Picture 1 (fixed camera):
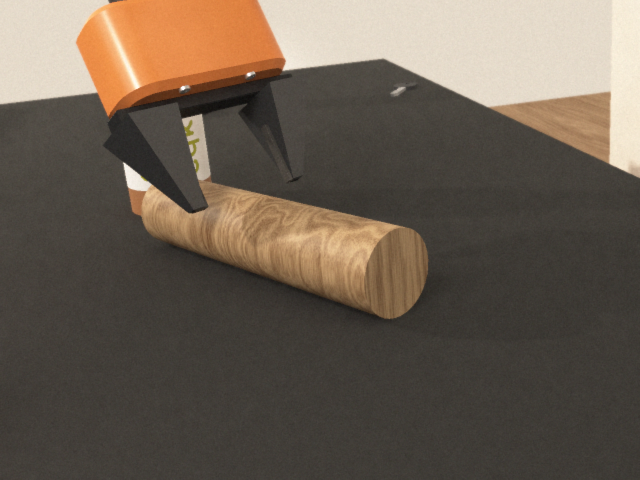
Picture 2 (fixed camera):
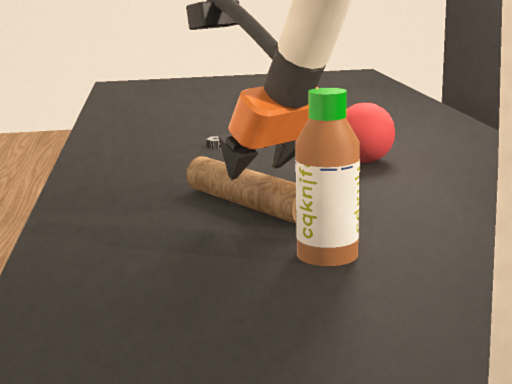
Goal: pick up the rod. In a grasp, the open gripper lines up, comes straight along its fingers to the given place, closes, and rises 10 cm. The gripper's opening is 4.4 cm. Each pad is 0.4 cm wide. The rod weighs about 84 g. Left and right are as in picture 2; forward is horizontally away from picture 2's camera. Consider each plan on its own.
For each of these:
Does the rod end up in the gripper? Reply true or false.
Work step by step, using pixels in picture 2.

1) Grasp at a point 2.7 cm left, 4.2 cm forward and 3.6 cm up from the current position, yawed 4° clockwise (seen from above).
Open fingertips: (206, 129) and (243, 122)
Their height above the table: 7.0 cm
Way in: clear.
Between the pads: nothing. They close 4.0 cm short of it.
Answer: false

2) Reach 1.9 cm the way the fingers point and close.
Open fingertips: (230, 192) and (266, 182)
Their height above the table: 1.8 cm
Way in: clear.
The fingers overlap it by 2.0 cm from their tips.
Width at the pads: 3.3 cm
Once gripped, the pads press on it about 5° from head-on.
Weight: about 84 g
Center of mass: (249, 188)
The pads can hold that.
Answer: true
